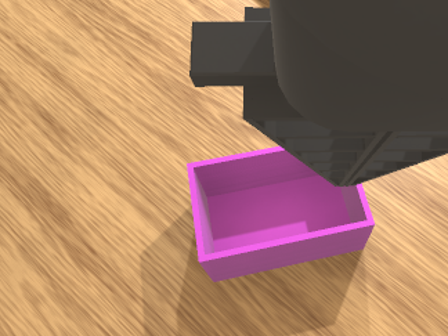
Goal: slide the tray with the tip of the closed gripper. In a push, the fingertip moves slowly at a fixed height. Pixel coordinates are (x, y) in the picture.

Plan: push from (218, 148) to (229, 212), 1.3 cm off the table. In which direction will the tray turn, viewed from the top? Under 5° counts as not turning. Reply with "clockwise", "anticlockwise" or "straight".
anticlockwise
